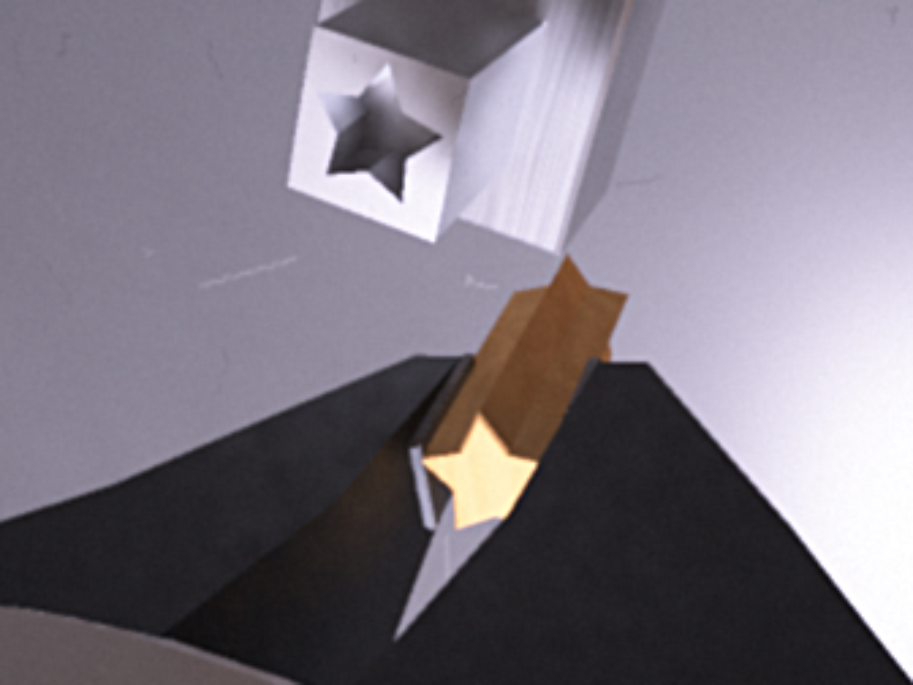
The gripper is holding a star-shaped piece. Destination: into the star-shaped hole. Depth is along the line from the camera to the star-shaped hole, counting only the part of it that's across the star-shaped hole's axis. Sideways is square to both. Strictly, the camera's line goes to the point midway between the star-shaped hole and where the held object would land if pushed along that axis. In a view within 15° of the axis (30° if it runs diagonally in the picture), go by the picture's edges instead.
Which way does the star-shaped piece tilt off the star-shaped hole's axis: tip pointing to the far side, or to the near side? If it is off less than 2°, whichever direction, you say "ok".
far side
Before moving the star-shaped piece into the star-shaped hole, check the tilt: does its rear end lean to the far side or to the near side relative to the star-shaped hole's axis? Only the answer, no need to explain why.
near side
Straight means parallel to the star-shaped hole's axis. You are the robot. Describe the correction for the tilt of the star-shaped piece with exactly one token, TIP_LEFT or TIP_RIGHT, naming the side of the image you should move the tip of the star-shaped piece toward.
TIP_RIGHT
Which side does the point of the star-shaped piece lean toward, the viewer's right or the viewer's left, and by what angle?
The viewer's left, 2°
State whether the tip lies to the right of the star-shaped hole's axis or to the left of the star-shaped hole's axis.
right
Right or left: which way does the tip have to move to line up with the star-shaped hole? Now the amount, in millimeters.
28.6 mm left
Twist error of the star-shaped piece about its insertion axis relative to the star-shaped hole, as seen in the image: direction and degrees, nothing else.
counterclockwise 19°
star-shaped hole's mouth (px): (373, 135)
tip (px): (573, 309)
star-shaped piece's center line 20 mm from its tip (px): (525, 405)
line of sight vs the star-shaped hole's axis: 33°
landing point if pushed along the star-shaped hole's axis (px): (578, 300)
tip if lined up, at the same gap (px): (365, 141)
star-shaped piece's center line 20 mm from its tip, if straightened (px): (511, 406)
